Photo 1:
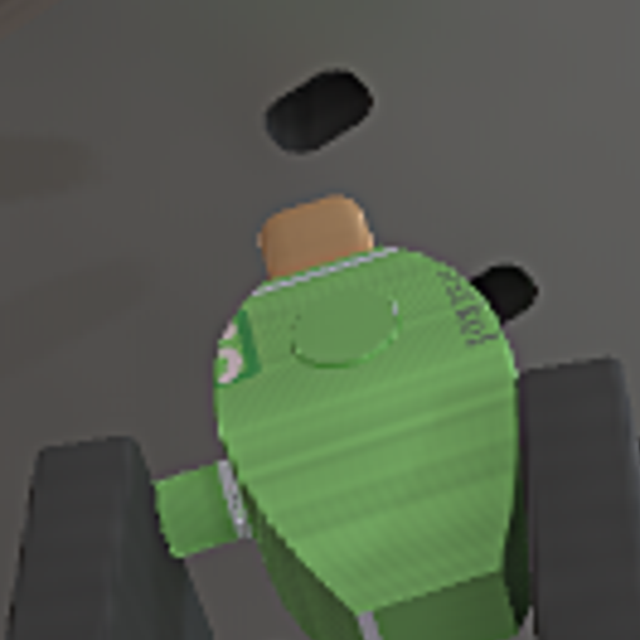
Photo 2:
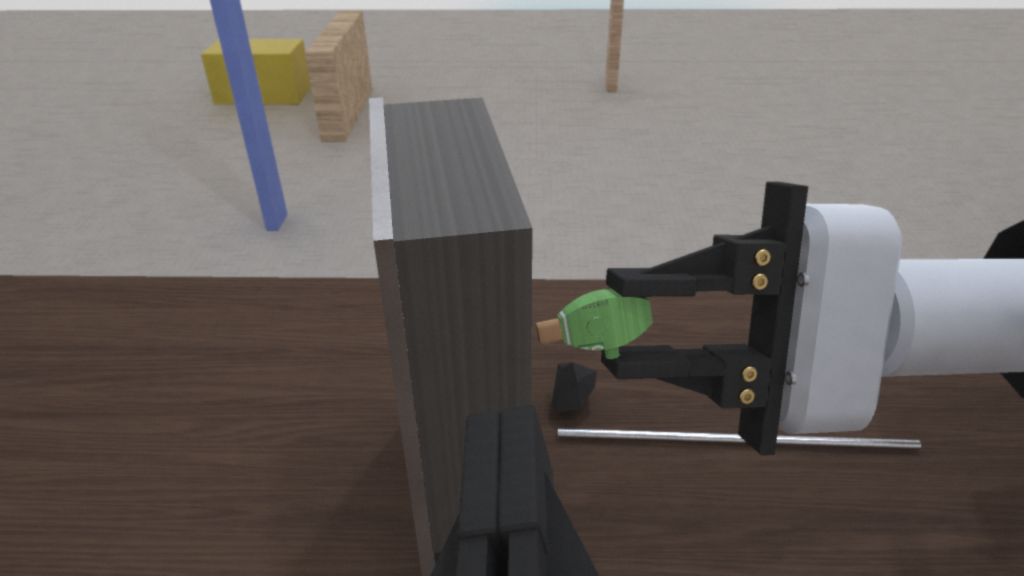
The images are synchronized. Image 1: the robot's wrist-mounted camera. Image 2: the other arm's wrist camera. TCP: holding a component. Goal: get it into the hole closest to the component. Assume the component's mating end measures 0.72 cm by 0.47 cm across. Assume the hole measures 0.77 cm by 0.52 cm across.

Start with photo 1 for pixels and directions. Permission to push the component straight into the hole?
Not yet. Swing the component's back end 6° left and 2° to the far side, pivoting on its tip. Turn it 22° counterclockwise, as seen from its back end. Move the component 1.5 mm right and 5.1 mm to the near side. Then slide it straight in.
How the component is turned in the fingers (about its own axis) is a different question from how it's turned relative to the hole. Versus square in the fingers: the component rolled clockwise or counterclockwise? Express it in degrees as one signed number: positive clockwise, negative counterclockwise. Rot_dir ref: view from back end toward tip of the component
0
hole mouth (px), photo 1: x=318, y=112
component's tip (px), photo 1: x=311, y=230
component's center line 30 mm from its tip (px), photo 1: x=407, y=529
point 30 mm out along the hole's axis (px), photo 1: x=358, y=405
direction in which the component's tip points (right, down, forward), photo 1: [-0.20, -0.49, 0.85]
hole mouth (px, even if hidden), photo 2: x=520, y=334
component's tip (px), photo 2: x=538, y=334
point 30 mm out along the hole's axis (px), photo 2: x=612, y=323
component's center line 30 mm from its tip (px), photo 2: x=626, y=314
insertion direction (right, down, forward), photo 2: [-0.98, 0.11, -0.14]
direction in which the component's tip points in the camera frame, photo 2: [-0.97, 0.21, -0.09]
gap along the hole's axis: 6.5 mm
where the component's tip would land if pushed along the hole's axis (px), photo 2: x=518, y=336
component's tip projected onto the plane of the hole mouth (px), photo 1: x=304, y=174
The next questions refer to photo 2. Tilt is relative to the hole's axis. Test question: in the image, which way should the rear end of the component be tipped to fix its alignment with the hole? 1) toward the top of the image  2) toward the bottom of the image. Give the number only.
2
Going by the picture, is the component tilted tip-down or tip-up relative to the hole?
tip-down
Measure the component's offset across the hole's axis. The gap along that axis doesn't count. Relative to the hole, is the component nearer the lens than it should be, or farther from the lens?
Farther
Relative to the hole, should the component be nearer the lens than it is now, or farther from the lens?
Nearer
